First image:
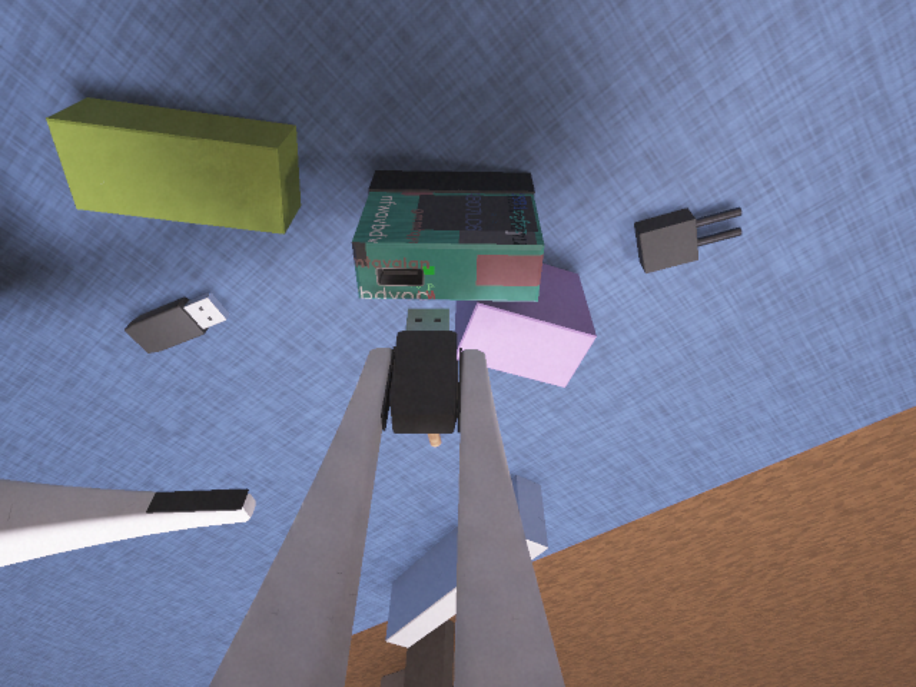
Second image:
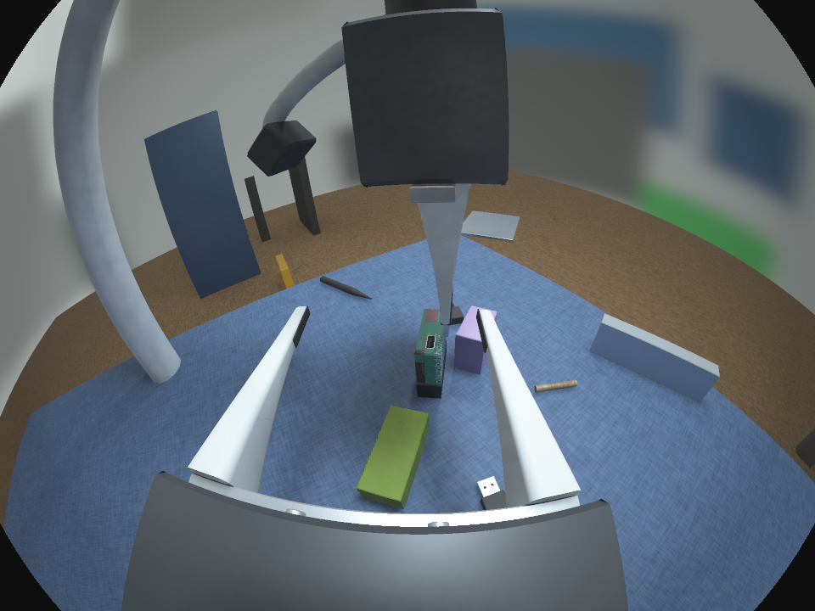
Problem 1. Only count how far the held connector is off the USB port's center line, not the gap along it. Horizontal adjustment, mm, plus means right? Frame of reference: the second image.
-11 mm

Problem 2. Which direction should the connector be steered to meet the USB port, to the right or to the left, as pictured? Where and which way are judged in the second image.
It should be steered to the left.

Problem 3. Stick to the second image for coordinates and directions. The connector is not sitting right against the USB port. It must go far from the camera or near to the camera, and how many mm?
Near to the camera, by 7 mm.

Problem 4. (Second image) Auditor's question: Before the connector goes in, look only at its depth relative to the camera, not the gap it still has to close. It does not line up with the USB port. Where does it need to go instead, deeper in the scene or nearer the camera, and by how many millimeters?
Nearer the camera, 7 mm

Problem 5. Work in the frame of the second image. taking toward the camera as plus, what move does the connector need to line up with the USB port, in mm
+7 mm
